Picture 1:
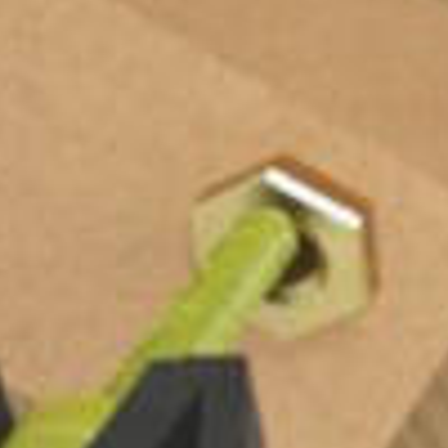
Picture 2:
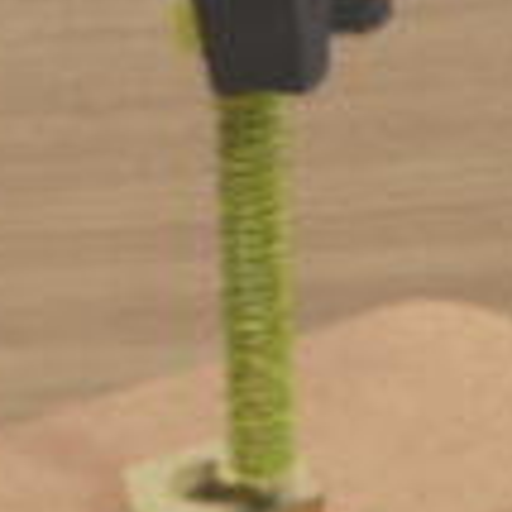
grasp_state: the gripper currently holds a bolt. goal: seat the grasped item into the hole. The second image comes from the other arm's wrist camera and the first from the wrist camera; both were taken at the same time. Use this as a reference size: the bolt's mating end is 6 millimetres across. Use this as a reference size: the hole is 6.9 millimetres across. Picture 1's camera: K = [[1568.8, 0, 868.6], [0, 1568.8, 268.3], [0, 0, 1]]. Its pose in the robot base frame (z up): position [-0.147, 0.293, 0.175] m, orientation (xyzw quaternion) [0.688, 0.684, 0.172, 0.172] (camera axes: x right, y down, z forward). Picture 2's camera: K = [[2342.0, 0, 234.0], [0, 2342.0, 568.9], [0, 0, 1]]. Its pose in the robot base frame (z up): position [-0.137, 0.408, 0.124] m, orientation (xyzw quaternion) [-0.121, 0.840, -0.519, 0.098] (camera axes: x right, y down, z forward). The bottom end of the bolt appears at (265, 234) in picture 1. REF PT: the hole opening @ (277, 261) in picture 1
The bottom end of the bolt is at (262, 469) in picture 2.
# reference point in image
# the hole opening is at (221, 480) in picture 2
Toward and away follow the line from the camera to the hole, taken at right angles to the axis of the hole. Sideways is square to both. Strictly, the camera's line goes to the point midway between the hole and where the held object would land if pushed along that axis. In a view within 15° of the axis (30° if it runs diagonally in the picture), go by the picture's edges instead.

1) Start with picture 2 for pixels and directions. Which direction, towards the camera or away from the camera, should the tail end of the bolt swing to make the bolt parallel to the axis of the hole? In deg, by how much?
away, 0.3 degrees

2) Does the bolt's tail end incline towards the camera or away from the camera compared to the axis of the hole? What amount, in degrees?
towards, 0.3 degrees

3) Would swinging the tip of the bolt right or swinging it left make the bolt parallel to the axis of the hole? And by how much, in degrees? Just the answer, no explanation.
left, 0.1 degrees

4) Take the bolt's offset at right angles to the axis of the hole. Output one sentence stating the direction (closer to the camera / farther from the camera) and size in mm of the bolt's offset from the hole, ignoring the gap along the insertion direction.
The bolt is 1 mm closer to the camera.

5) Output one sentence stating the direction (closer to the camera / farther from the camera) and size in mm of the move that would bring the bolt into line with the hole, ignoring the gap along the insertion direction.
Move it 1 mm farther from the camera.

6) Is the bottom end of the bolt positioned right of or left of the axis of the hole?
right

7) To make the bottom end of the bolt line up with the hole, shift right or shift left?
left

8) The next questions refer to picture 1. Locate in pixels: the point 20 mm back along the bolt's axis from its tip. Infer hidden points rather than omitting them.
(184, 344)

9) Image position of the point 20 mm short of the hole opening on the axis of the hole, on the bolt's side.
(198, 372)

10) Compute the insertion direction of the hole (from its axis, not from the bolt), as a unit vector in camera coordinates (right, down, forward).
[0.00, -0.47, 0.88]

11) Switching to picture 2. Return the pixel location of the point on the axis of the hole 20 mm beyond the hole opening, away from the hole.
(211, 256)

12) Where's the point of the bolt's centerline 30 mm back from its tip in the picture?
(248, 122)

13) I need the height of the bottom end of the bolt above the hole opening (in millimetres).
1 mm

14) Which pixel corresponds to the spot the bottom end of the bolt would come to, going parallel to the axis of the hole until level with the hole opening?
(262, 484)

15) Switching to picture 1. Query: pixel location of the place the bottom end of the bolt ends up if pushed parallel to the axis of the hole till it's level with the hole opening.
(271, 227)

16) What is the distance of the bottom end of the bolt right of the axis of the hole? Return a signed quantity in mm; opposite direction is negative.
-2
